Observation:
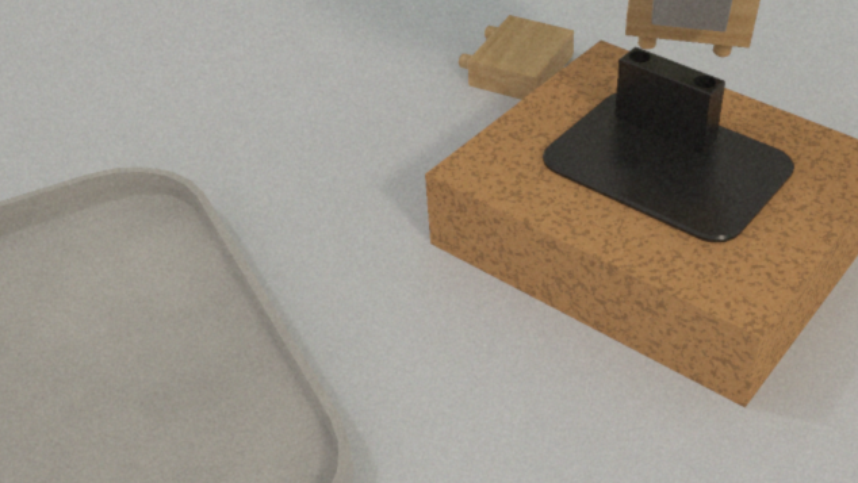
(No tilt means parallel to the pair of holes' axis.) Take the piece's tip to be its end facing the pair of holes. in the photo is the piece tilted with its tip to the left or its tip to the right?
left
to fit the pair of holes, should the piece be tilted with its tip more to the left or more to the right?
right
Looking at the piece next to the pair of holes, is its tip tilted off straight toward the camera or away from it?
Its tip is tilted off away from the camera.
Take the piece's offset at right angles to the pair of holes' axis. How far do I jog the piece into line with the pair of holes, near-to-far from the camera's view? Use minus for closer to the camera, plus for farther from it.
-5.6 mm
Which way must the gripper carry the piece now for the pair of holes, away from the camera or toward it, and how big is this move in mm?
Toward the camera, 5.6 mm.
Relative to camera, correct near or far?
Near
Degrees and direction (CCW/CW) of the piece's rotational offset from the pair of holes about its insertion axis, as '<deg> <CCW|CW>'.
30 CCW
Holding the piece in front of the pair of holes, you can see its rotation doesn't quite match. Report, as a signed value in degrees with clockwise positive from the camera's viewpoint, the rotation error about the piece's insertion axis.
-30 degrees
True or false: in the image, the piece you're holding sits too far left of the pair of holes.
False
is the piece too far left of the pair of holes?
no
